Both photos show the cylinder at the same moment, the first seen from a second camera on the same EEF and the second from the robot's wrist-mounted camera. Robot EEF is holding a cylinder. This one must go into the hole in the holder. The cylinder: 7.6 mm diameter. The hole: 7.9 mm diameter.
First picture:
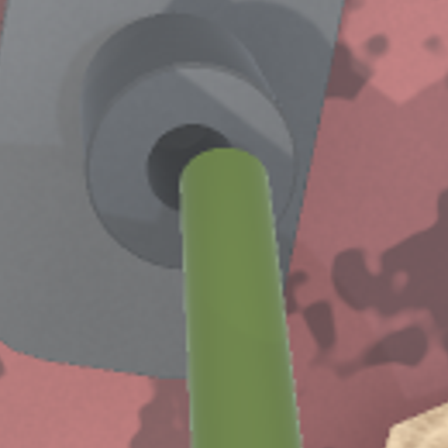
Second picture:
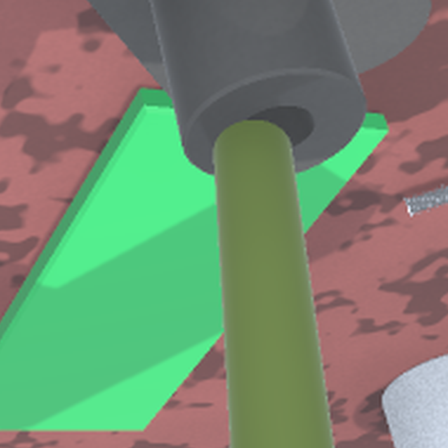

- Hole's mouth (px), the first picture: [192, 168]
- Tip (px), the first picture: [224, 183]
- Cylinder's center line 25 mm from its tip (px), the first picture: [243, 410]
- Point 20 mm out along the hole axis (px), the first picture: [218, 253]
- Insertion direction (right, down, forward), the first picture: [-0.06, -0.13, 0.99]
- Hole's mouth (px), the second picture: [275, 130]
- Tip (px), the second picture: [252, 151]
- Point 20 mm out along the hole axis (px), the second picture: [328, 319]
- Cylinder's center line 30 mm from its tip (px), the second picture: [276, 395]
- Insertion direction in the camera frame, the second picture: [-0.17, -0.72, 0.68]
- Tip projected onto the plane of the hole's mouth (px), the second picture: [249, 138]
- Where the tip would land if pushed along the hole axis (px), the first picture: [222, 178]
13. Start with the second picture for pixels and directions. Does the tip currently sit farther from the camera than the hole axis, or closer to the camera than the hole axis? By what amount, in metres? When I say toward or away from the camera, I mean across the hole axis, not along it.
Farther, 0.0002 m
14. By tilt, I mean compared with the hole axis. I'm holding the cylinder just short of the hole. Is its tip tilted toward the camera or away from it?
Away from the camera.
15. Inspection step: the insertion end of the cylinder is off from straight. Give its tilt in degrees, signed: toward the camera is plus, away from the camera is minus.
-20.2°
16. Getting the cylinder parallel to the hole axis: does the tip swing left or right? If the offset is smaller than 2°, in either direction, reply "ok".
Left
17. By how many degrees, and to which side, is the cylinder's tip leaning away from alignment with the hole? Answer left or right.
5.4 degrees, right
